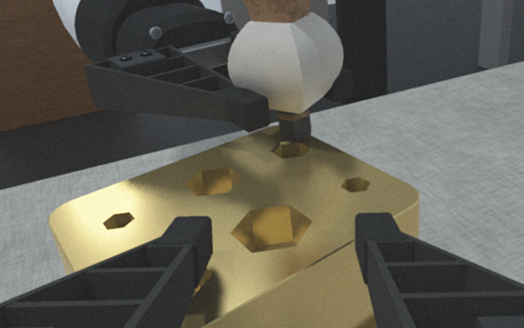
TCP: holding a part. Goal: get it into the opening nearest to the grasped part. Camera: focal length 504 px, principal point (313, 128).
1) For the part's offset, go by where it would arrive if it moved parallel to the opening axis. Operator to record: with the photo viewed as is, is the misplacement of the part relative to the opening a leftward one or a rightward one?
Rightward
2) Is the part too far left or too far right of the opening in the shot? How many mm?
Right, 2.3 mm
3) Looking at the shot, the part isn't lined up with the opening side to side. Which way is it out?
Right
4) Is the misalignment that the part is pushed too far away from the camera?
Yes
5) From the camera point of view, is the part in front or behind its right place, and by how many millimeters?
Behind, 9.3 mm
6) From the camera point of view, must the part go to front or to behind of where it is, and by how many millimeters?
To front, 9.3 mm
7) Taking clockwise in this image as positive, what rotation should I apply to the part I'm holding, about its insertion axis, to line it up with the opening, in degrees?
+21°
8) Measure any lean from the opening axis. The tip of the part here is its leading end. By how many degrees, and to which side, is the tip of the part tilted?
2° to the right
